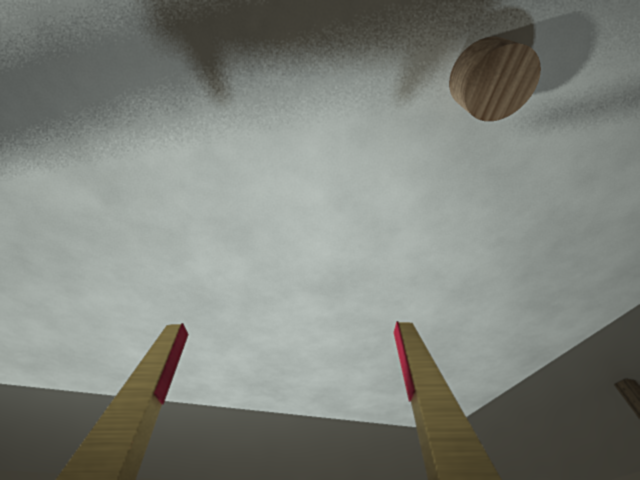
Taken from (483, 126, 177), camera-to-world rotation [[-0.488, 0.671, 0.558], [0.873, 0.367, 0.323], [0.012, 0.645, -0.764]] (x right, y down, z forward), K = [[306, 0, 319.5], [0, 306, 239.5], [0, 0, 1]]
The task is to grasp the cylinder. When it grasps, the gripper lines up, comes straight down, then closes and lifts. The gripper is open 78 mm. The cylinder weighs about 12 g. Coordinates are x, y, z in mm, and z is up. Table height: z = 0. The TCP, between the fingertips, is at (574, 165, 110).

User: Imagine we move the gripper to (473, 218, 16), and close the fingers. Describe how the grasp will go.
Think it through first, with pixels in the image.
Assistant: Open fingertips: (412, 81) and (573, 81)
Their height above the table: 16 mm
Way in: clear.
The fingers overlap it by 6 mm from their tips.
Width at the pads: 32 mm
Once gripped, the pads press on it head-on.
Weight: about 12 g
Center of mass: (491, 79), 0 mm horizontally from the middle of where it's gripped
The pads can hold that.
Answer: It's held firmly, and lifts cleanly.
